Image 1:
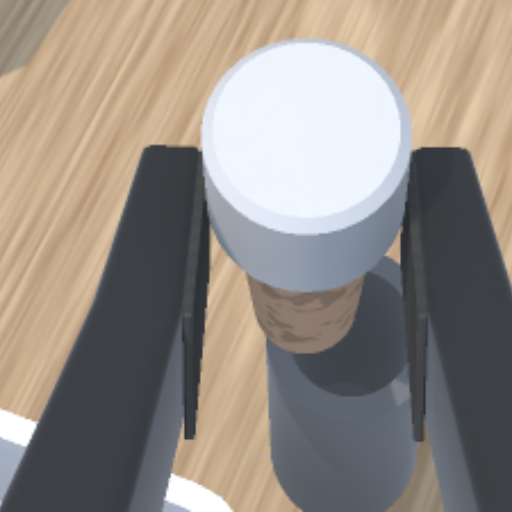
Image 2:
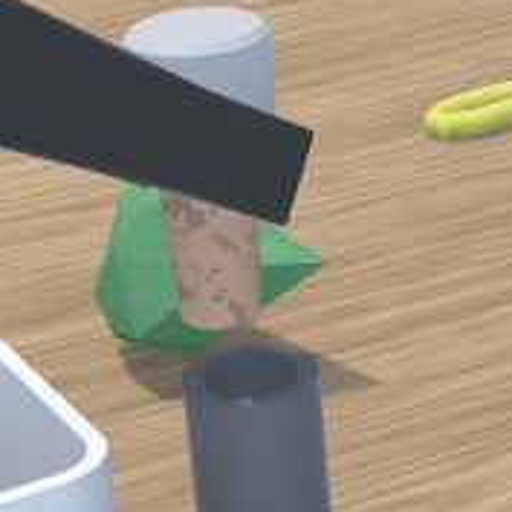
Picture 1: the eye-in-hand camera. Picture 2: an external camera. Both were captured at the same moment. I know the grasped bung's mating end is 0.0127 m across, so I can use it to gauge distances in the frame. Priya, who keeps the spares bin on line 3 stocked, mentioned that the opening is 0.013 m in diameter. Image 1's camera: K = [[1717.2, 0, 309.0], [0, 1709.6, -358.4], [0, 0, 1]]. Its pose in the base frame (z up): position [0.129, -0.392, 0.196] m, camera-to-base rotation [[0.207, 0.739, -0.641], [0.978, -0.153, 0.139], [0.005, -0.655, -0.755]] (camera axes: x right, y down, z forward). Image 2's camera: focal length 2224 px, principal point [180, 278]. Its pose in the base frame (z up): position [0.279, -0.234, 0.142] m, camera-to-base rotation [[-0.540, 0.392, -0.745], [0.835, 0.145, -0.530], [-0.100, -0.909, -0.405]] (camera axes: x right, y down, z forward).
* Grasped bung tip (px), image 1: [305, 300]
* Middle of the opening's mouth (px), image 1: [350, 330]
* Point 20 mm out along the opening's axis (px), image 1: [355, 256]
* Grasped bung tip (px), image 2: [220, 311]
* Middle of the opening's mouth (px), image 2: [250, 374]
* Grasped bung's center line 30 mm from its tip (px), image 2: [201, 86]
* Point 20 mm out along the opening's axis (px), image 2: [236, 229]
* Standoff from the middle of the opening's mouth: 7 mm
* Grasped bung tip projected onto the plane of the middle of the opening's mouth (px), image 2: [226, 363]
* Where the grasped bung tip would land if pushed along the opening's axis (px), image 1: [305, 326]
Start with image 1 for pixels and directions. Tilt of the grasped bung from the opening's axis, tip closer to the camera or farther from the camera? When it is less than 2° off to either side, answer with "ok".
ok
